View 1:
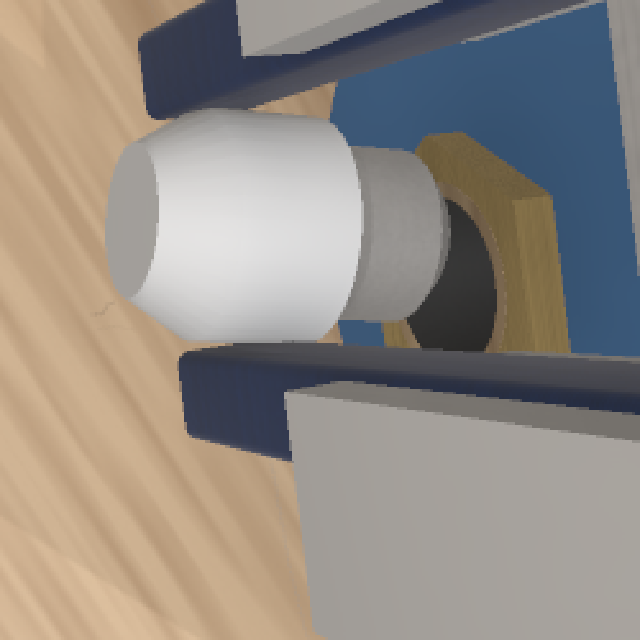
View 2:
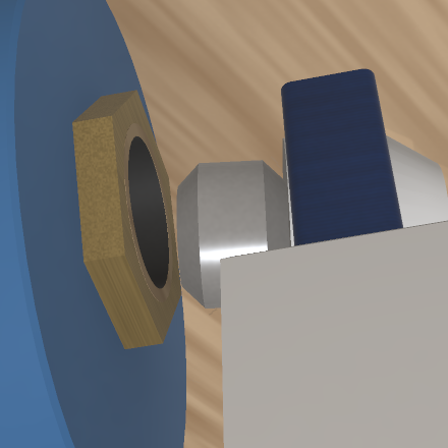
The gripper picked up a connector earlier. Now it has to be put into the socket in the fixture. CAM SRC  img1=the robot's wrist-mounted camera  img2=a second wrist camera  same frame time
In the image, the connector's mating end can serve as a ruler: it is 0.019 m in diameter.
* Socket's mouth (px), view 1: (443, 283)
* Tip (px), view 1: (416, 237)
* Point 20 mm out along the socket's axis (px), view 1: (286, 307)
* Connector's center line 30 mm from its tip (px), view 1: (166, 222)
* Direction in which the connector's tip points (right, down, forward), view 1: [0.92, 0.05, 0.39]
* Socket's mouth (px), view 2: (149, 212)
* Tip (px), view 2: (180, 236)
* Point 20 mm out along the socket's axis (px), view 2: (303, 186)
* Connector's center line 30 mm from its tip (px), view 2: (409, 225)
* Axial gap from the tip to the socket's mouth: 2.7 mm
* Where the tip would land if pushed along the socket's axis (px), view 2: (160, 239)
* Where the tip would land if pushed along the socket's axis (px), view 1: (437, 234)
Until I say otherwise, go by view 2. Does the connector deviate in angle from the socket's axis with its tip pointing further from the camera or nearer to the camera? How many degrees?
Nearer, 6.9°
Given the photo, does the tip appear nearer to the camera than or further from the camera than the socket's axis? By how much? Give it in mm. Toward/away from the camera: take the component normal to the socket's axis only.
Further, 4.1 mm
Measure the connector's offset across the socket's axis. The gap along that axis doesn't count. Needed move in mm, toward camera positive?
4.1 mm
